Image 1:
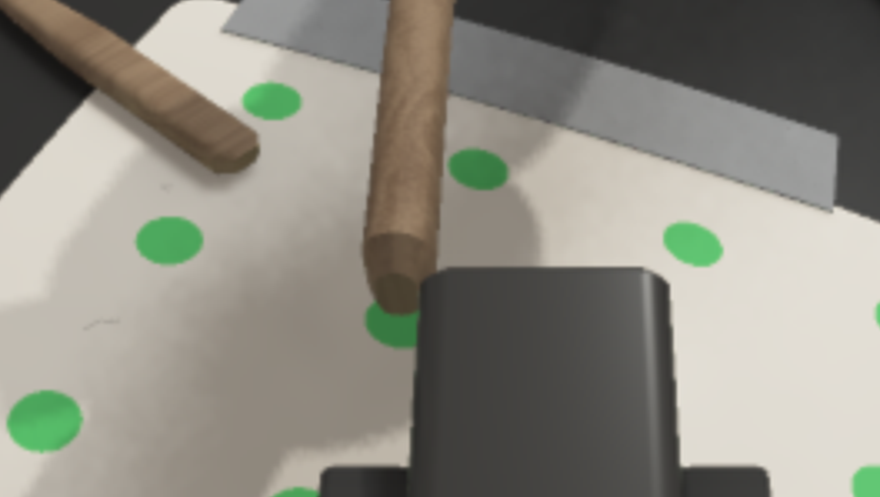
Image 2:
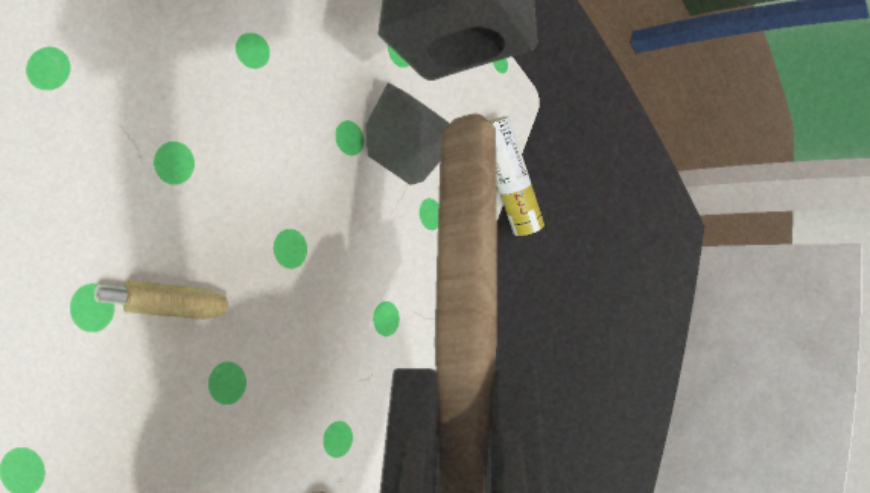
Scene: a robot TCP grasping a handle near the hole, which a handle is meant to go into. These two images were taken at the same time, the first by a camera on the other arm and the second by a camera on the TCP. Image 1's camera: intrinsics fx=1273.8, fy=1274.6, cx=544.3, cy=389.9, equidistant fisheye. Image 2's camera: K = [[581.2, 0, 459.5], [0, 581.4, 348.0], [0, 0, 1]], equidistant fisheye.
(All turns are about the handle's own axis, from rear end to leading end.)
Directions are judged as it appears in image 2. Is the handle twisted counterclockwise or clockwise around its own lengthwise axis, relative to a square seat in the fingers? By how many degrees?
Counterclockwise, 28°

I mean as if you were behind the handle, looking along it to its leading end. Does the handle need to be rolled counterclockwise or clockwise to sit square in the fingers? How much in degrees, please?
Clockwise, 28°

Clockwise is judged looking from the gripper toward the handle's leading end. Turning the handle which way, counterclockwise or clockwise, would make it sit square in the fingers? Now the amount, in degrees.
Clockwise, 28°

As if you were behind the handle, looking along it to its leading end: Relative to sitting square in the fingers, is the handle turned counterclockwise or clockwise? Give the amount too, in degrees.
Counterclockwise, 28°

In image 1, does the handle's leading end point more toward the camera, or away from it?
Toward
